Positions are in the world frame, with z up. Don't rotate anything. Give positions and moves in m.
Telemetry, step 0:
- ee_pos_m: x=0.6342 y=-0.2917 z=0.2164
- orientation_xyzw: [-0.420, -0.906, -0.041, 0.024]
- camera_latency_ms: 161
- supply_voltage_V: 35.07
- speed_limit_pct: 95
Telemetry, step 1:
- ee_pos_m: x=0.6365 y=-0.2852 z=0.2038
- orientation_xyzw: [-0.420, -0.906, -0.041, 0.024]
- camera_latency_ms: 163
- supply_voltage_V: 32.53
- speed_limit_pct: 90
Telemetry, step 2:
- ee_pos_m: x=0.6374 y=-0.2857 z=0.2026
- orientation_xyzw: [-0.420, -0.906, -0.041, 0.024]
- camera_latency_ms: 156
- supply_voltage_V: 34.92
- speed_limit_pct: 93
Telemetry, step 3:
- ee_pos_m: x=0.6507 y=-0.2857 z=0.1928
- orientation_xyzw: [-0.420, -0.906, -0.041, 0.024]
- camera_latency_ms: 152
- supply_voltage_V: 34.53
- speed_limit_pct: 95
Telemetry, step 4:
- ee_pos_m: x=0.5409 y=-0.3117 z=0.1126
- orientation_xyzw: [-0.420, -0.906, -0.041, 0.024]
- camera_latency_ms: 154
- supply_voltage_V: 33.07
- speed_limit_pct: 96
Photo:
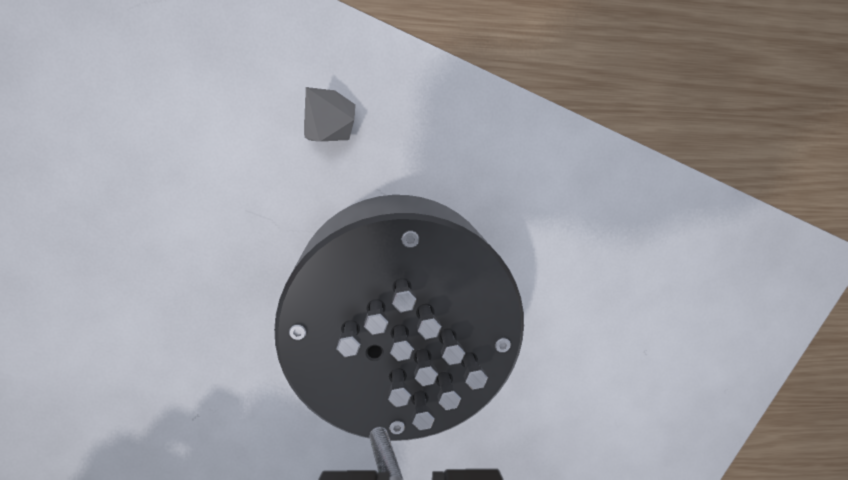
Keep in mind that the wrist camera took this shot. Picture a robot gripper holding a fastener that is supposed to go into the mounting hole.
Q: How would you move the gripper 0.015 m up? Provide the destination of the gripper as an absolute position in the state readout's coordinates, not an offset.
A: x=0.5409 y=-0.3117 z=0.1276
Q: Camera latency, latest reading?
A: 154 ms
